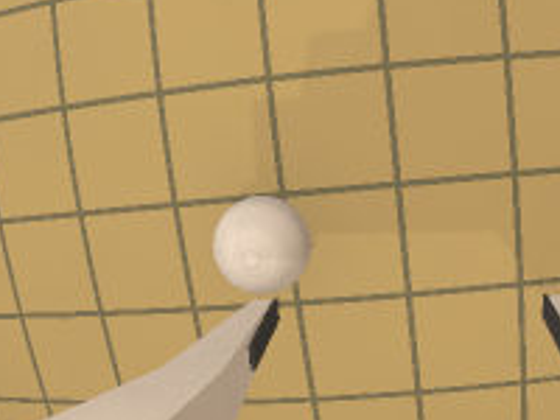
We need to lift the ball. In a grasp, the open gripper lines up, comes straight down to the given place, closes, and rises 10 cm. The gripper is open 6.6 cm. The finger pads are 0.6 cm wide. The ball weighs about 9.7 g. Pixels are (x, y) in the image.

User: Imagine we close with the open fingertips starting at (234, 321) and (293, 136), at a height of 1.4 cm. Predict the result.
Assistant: It's held firmly, and lifts cleanly.
